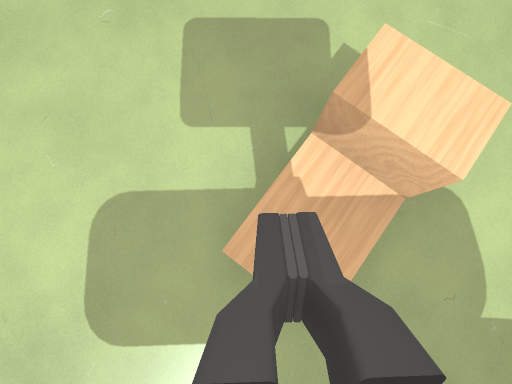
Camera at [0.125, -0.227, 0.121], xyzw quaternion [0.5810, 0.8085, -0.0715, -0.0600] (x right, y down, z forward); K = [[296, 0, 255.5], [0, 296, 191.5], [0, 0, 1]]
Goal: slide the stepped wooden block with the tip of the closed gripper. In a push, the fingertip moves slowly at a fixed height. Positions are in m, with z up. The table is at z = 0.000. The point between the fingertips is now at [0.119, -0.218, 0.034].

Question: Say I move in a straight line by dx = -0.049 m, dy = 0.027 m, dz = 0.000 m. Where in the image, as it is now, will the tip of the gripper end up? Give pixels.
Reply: [411, 117]

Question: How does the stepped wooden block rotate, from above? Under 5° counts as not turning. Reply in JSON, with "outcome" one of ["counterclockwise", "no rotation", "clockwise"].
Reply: {"outcome": "no rotation"}
